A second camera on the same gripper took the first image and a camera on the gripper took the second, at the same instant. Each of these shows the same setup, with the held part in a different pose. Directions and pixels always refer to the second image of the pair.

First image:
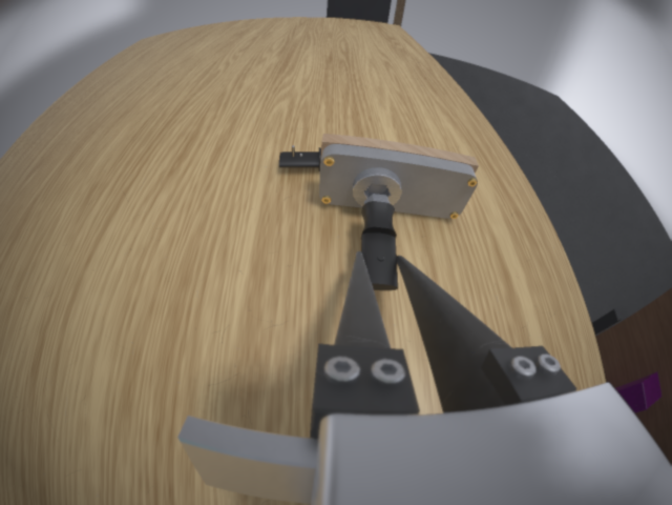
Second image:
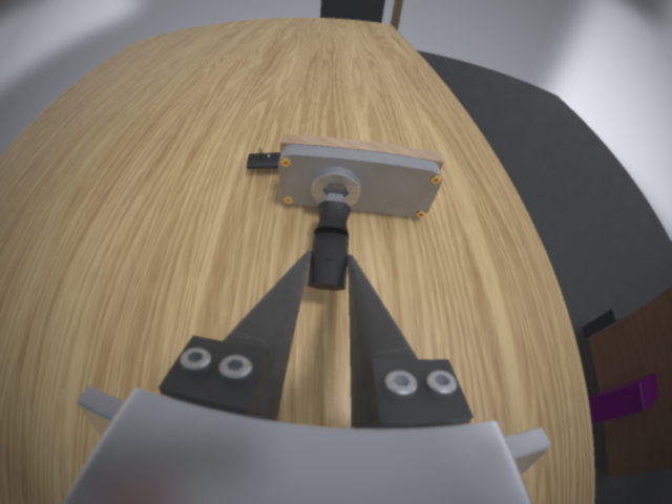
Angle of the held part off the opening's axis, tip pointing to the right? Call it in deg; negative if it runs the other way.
0
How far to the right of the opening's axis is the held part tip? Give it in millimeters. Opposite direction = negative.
0.0
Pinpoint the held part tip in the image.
(334, 201)

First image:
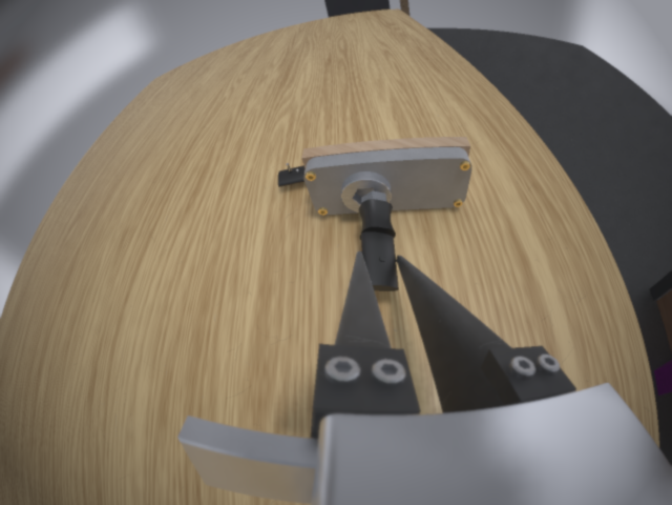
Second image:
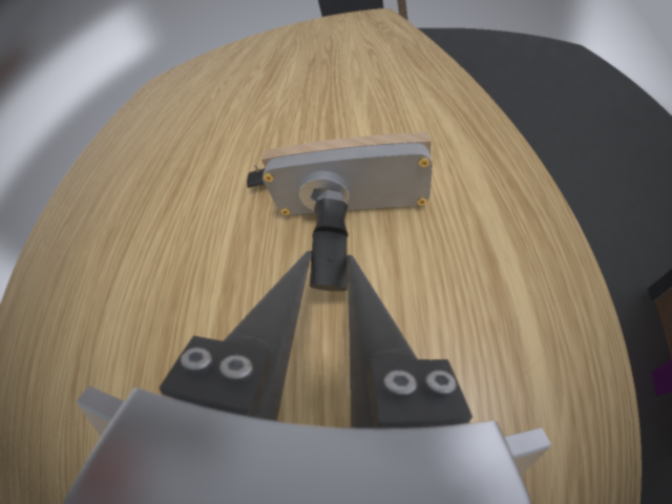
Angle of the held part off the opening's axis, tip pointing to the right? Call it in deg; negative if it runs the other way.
-3
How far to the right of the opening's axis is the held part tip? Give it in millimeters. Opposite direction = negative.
4.8
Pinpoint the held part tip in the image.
(331, 198)

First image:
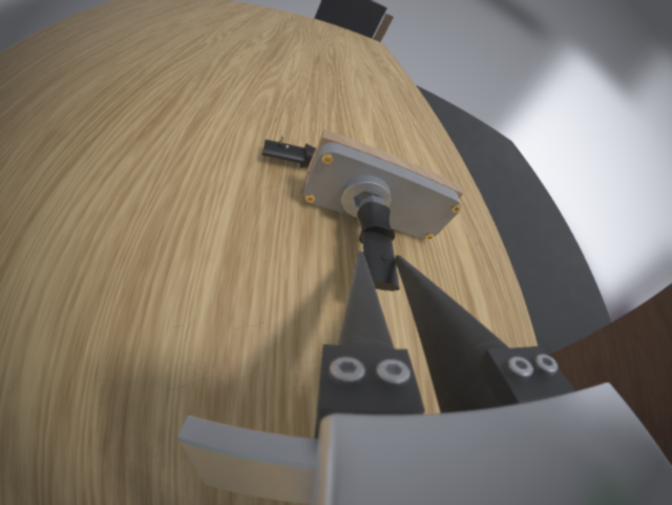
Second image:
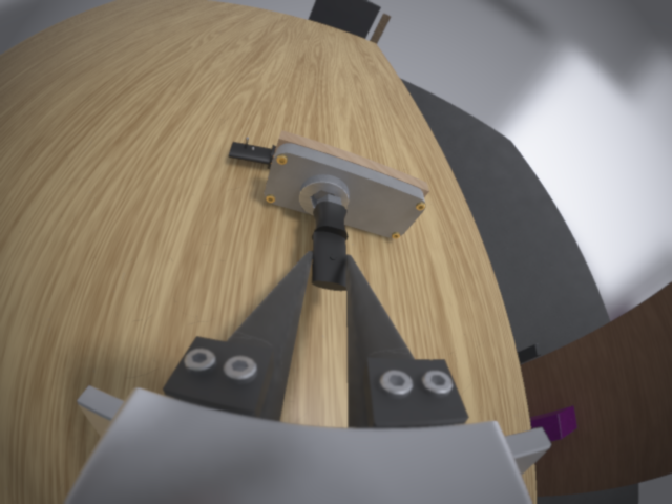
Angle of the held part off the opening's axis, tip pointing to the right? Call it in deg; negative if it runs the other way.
-3
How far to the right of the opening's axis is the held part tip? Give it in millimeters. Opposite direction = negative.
4.0
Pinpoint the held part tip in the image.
(329, 203)

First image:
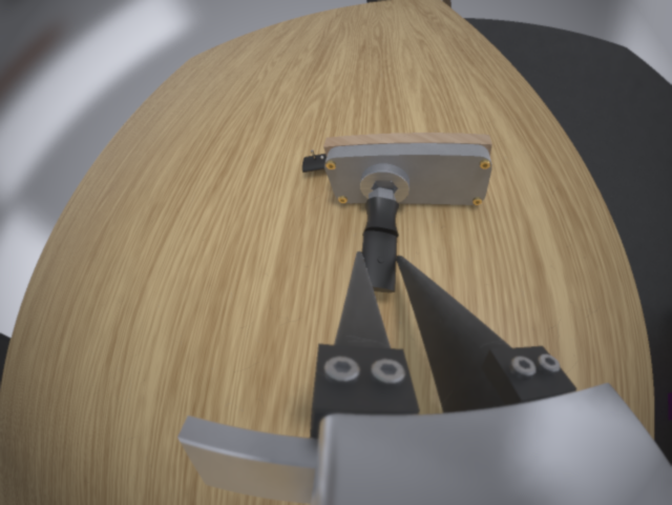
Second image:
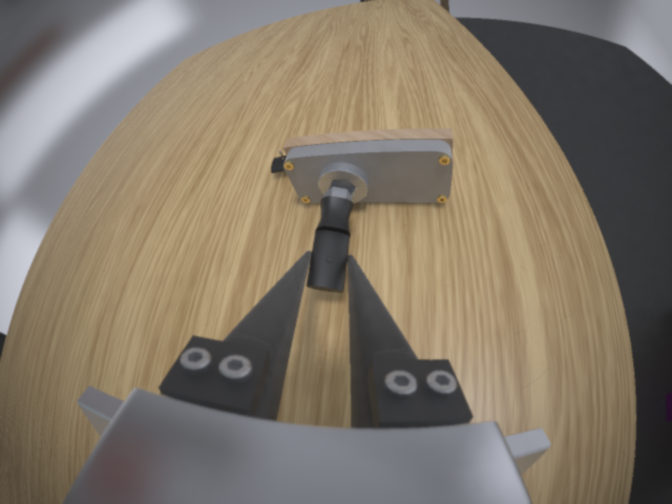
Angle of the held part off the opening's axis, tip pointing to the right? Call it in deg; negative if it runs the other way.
-4
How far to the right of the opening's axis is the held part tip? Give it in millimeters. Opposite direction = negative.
-1.6
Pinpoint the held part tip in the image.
(338, 194)

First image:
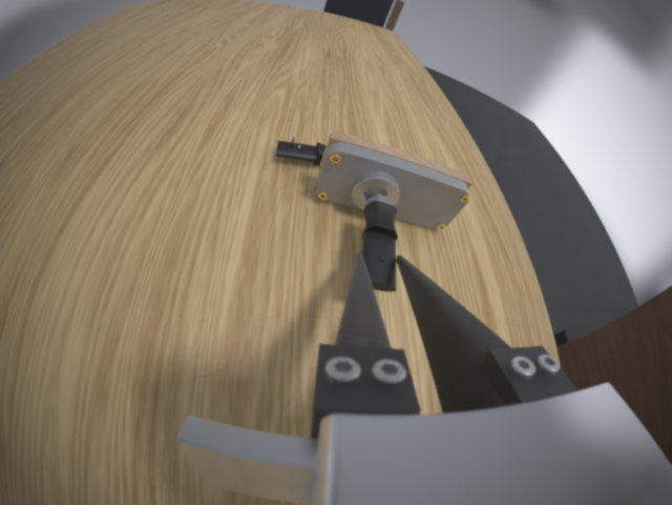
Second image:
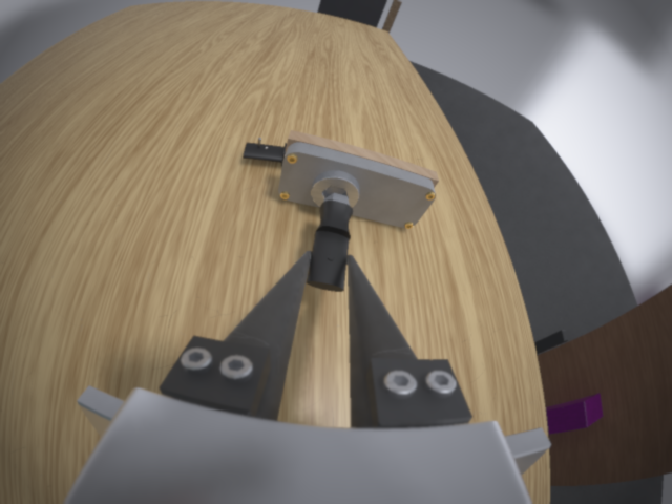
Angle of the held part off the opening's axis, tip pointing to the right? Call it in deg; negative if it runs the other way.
2
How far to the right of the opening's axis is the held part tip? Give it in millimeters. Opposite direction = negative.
1.8
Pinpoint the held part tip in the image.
(337, 202)

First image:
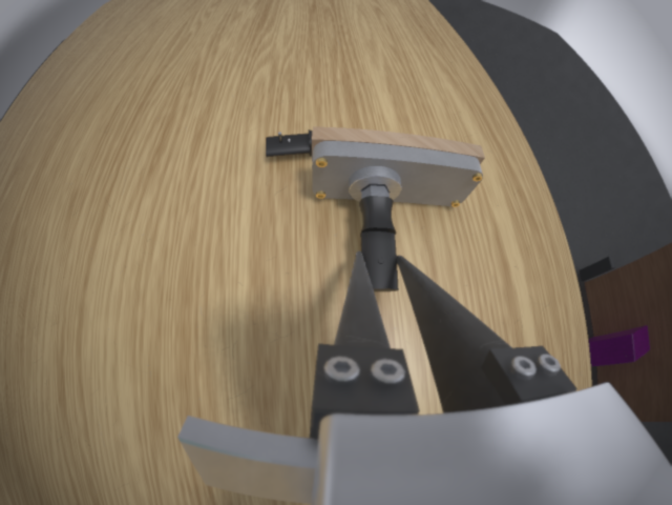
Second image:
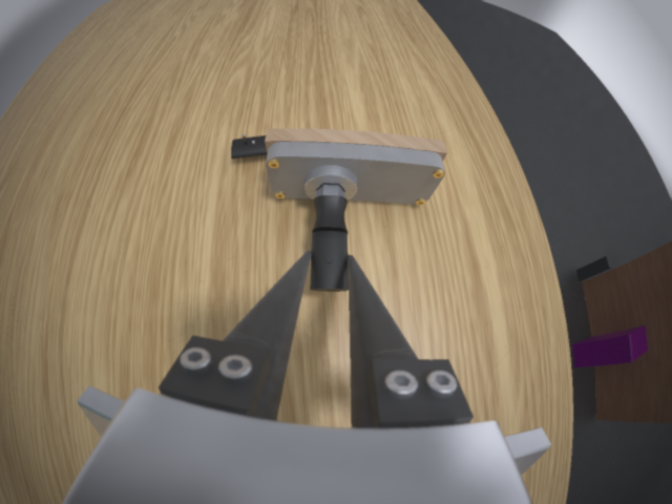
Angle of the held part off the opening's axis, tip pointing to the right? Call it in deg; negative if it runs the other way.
0
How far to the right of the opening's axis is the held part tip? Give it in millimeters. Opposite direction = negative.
0.0
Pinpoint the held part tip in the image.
(330, 191)
